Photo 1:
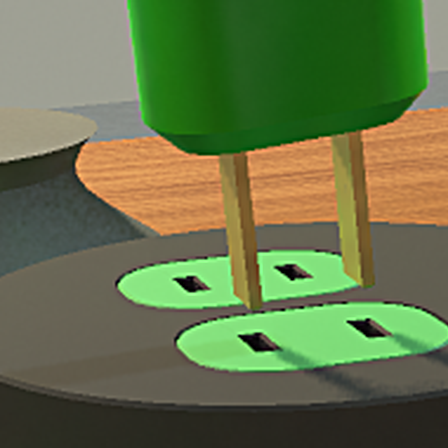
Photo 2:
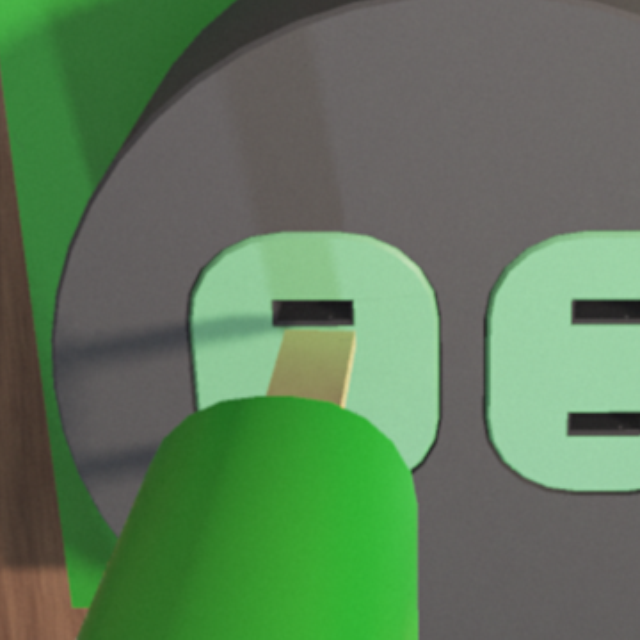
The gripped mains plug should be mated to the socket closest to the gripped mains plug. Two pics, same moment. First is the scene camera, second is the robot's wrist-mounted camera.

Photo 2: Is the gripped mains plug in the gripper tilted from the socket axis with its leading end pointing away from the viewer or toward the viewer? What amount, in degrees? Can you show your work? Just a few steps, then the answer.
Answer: If it were straight, the gripped mains plug would be seen about 40° from end-on
It's seen about 36° from end-on
Its rear end leans 40 - 36 = 4° toward the viewer, so its leading end points away from the viewer
Answer: away, 4°

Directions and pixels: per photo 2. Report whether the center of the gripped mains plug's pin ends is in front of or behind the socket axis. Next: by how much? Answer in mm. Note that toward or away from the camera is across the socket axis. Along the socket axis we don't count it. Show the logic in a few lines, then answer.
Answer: Photo 2: leading end at (322, 397), socket at (315, 370)
Photo 1: leading end at (304, 292), socket at (314, 335)
Let g be the gap along the axis, d the offset away from photo 2's camera, and s the offset to the right in photo 2
s ≈ 1.1 mm
In photo 2 it looks 2.2 mm out along the axis: 0.63 g + 0.78 d - 0.01 s = 2.2
In photo 1 it looks 4.7 mm out along the axis: 0.96 g + 0.04 d + 0.27 s = 4.7
Solving: g = 4.6 mm, d = -0.9 mm
Answer: in front, 0.9 mm

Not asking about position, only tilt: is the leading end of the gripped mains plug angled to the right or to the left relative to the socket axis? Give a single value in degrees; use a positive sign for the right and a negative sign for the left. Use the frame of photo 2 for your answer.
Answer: 2
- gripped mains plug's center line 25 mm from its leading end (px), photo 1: (281, 64)
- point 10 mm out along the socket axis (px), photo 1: (311, 245)
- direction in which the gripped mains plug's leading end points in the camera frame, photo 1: [0.12, 0.91, 0.40]
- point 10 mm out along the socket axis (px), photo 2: (302, 447)
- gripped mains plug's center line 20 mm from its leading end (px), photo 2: (286, 568)
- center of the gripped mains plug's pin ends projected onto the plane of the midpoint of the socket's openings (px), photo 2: (327, 364)
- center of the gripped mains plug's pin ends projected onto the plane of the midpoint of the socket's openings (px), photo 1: (305, 333)
